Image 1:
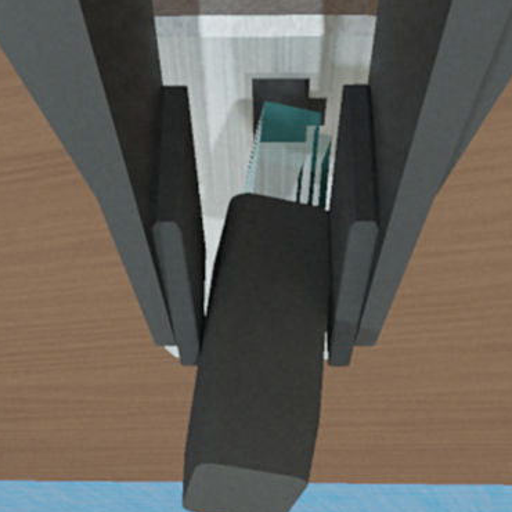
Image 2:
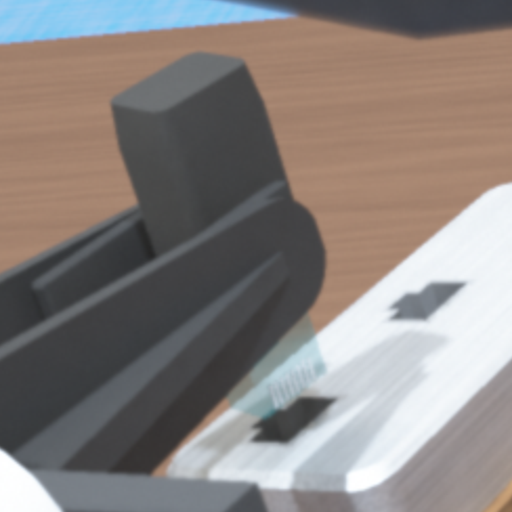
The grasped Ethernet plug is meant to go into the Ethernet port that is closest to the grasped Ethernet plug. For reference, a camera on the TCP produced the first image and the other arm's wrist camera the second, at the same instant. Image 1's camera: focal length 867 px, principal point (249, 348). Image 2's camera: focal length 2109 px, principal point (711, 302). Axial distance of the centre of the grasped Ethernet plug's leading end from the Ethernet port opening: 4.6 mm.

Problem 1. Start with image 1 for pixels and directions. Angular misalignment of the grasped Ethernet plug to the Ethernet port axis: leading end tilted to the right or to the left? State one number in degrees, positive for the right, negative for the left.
5

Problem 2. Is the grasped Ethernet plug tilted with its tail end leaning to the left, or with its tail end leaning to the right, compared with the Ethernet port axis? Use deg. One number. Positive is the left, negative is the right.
5

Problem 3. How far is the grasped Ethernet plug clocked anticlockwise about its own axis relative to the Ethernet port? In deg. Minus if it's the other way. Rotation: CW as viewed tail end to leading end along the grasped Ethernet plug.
-11

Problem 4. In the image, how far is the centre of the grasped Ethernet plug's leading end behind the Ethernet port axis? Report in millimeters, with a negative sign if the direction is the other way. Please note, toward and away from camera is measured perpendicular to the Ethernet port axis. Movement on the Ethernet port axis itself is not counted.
-0.5

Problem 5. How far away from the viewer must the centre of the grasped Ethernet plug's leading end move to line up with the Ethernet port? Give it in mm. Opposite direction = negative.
0.5

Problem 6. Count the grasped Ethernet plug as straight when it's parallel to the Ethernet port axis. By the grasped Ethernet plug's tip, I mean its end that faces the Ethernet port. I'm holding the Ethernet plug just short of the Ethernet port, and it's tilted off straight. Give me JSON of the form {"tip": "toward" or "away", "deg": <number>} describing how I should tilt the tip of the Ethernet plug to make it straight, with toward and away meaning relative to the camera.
{"tip": "toward", "deg": 4}

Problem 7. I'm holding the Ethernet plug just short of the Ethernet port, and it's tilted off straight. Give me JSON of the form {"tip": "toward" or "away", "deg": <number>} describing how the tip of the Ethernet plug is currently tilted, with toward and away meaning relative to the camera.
{"tip": "away", "deg": 4}
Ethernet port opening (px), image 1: (280, 111)
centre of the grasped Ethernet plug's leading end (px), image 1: (282, 139)
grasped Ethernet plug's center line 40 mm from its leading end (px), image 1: (247, 445)
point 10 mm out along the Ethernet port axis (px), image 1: (280, 178)
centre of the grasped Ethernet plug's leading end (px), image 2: (279, 391)
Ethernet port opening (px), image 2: (294, 419)
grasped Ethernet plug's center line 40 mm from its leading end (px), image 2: (190, 119)
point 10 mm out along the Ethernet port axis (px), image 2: (270, 353)
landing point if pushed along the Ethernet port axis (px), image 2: (290, 421)
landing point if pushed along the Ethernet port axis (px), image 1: (282, 108)
